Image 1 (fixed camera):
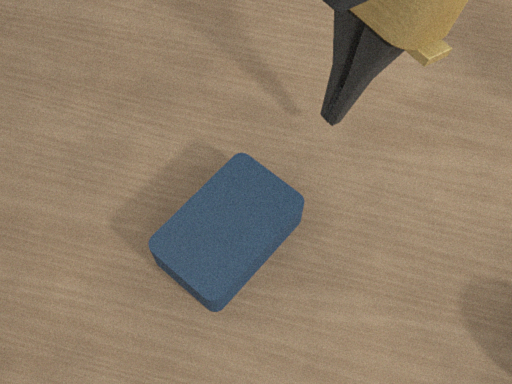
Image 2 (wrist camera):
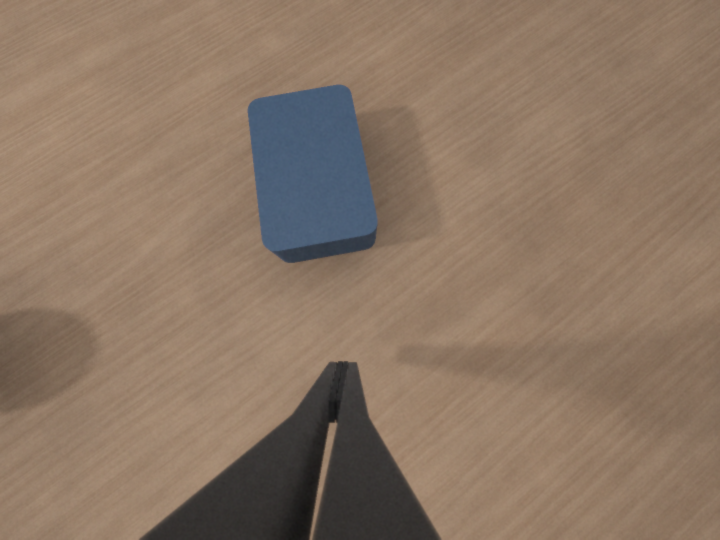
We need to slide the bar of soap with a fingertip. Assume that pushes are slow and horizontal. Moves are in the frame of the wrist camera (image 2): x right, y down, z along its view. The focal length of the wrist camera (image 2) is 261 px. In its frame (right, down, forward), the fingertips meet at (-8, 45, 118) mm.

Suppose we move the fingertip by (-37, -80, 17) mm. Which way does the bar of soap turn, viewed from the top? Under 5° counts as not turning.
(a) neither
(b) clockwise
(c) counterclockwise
b

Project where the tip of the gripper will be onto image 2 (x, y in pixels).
(274, 202)
